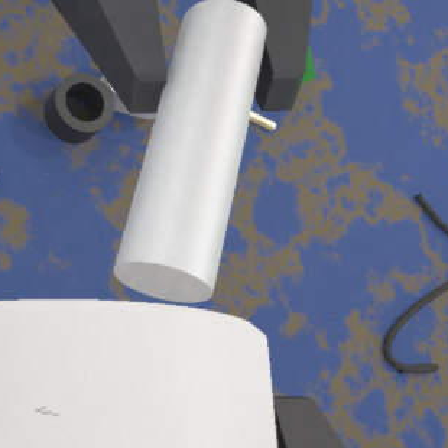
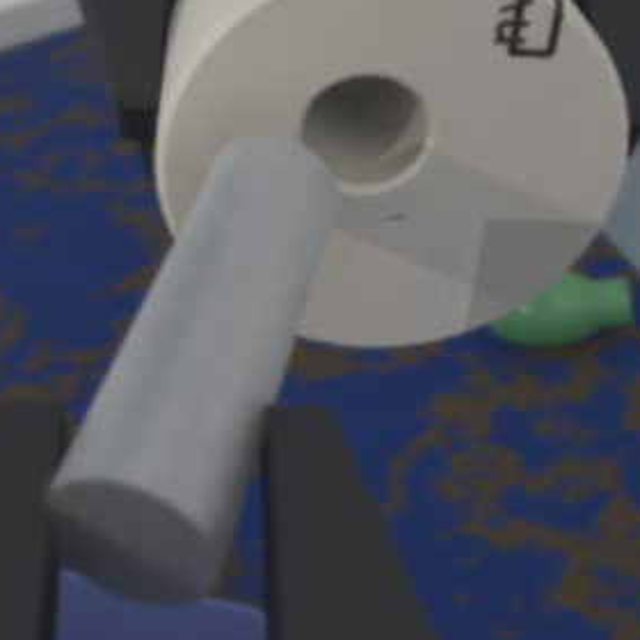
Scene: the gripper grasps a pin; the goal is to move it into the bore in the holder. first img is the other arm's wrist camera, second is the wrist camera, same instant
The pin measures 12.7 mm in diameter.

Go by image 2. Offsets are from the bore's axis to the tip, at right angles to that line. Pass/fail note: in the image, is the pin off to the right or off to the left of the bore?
Off to the left
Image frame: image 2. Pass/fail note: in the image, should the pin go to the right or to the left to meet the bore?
To the right
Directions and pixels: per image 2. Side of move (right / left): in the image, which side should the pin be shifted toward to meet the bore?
Right
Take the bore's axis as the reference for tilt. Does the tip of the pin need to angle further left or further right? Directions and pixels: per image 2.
Further left
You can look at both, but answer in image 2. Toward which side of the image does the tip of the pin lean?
Right
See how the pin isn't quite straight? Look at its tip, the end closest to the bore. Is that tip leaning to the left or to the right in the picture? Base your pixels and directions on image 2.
Right
